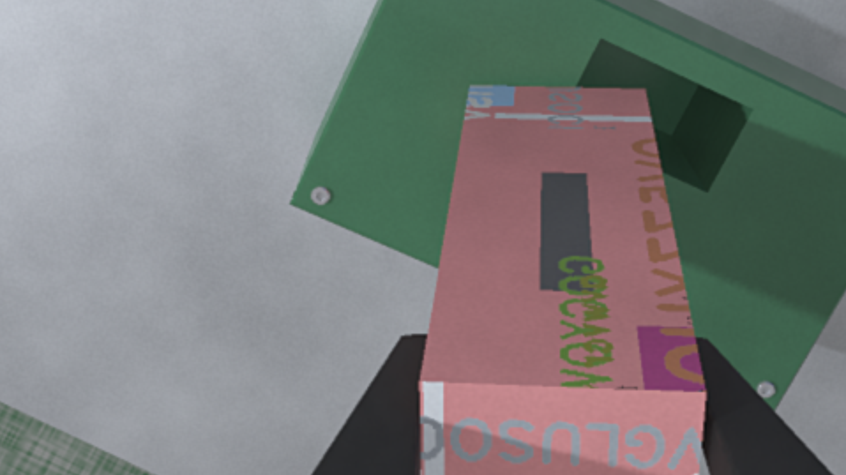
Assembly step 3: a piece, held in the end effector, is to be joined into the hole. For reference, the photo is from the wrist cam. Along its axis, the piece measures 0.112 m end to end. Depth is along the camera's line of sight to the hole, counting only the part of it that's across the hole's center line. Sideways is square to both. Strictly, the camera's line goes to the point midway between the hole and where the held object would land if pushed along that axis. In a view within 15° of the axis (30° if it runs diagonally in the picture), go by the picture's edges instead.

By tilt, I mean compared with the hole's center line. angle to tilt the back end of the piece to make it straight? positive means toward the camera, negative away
+5°
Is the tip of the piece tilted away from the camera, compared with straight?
No
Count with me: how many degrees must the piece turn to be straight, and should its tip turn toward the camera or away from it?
5 degrees, away from the camera.
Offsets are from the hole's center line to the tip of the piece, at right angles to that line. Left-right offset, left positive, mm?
21.3 mm
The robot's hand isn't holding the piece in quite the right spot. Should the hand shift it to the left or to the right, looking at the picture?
It should shift it to the right.
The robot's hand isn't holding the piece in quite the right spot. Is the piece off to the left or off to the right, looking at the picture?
It's off to the left.
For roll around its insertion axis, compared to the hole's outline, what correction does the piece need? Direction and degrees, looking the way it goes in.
Clockwise 25°
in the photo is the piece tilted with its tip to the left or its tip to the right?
right
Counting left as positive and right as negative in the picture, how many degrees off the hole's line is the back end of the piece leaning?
7°
